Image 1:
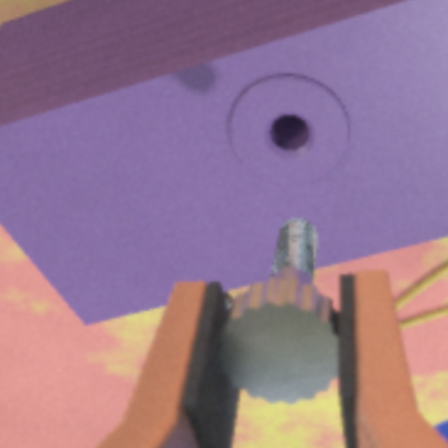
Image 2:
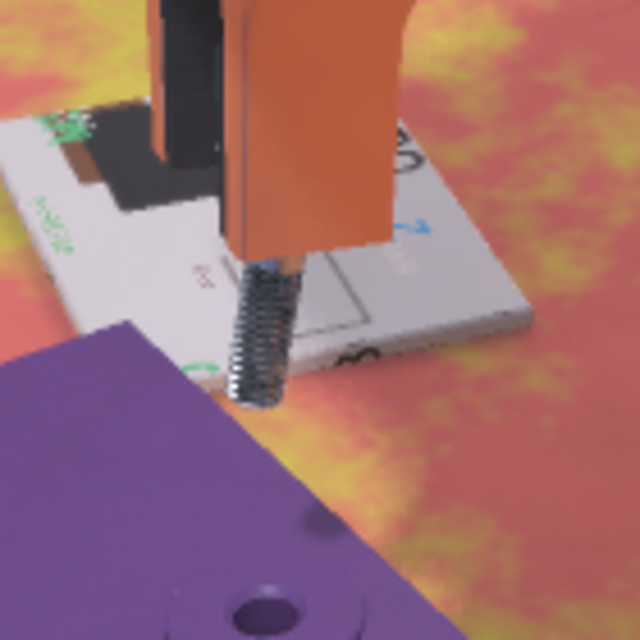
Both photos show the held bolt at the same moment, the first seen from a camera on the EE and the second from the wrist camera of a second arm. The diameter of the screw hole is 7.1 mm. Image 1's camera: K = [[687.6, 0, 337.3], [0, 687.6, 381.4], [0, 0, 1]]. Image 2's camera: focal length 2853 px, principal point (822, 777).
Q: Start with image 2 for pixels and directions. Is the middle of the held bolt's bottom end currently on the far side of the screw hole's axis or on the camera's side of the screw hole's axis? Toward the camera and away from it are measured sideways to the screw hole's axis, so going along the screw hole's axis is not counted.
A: camera's side

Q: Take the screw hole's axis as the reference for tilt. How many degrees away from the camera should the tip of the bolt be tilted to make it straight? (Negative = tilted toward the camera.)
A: 7°

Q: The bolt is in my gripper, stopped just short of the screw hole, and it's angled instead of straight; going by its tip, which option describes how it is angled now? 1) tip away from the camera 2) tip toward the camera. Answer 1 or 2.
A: 2

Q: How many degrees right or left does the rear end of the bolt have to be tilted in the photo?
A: 13° left.

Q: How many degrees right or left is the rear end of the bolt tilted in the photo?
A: 13° right.

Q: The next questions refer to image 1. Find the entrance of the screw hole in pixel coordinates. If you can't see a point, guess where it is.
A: (289, 136)

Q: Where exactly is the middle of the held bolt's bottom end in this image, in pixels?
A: (298, 236)

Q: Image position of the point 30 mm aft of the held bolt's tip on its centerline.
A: (281, 350)

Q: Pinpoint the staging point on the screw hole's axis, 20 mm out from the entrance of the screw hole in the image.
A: (291, 207)

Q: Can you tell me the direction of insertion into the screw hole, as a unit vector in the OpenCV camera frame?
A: [-0.05, -0.78, 0.62]

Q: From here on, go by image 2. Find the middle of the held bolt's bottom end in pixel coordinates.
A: (253, 397)

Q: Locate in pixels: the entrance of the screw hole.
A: (265, 610)

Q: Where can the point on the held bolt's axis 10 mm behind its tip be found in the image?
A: (267, 307)

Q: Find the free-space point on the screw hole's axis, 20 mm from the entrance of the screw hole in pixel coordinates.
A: (249, 458)

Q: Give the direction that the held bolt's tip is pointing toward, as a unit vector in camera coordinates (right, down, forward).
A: [-0.24, 0.82, 0.52]

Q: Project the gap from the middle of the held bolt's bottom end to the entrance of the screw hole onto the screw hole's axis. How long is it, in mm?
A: 28.0 mm

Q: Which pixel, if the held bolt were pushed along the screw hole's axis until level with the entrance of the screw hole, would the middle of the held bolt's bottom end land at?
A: (274, 614)

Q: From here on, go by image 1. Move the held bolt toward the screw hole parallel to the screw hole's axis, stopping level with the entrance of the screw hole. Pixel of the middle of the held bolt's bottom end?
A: (295, 131)

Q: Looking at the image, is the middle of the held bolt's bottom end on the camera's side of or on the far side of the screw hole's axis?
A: camera's side

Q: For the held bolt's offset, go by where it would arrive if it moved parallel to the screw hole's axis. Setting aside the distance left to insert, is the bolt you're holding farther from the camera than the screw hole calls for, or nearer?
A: Nearer
